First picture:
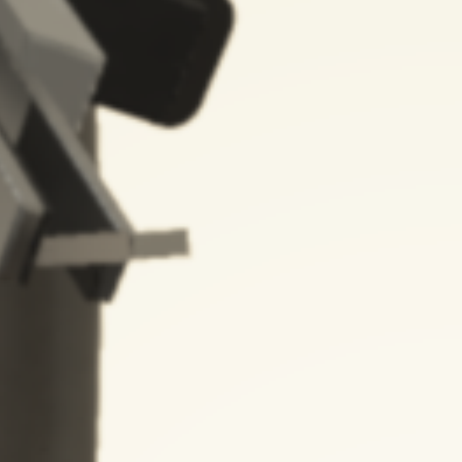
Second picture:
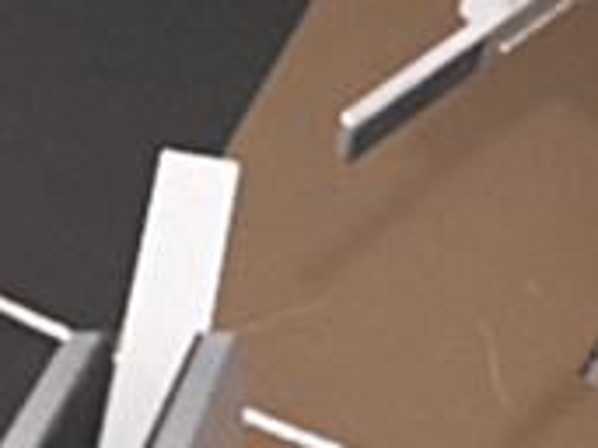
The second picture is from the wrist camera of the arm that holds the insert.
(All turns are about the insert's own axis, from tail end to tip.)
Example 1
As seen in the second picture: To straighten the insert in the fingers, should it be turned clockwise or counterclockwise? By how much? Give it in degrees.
Counterclockwise, 16.8°
